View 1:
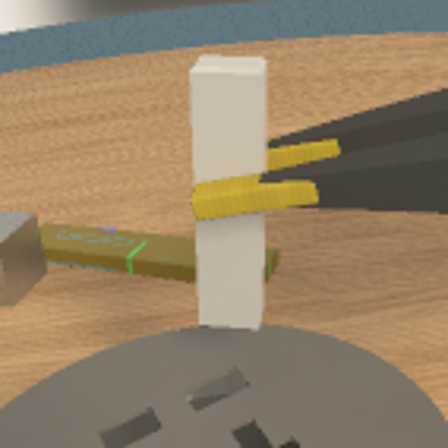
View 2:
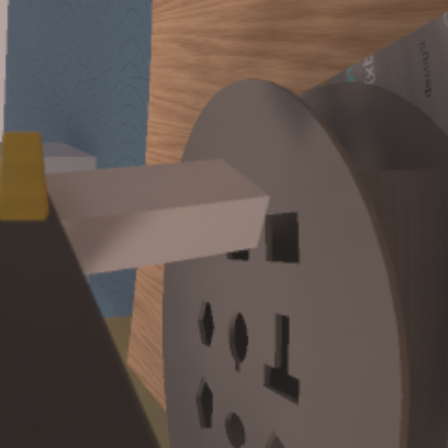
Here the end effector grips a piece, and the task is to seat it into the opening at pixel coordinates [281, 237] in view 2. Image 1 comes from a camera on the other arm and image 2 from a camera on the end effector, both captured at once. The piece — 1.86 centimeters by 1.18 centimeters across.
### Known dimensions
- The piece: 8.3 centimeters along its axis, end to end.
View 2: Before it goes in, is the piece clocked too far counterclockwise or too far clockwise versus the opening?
clockwise
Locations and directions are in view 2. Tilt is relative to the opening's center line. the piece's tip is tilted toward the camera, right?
no
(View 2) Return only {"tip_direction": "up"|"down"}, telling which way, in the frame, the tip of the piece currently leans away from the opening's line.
{"tip_direction": "up"}
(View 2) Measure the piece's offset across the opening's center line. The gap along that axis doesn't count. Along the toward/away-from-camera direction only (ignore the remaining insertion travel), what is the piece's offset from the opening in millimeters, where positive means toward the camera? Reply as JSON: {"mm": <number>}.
{"mm": 13.3}
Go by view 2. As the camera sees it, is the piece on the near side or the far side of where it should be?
the near side
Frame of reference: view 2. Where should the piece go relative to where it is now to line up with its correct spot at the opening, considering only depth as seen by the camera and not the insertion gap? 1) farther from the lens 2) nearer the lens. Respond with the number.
1
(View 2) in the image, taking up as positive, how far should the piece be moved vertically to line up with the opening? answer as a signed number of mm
-8.9 mm
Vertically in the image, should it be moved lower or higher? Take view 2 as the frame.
Lower
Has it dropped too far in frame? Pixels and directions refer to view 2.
No
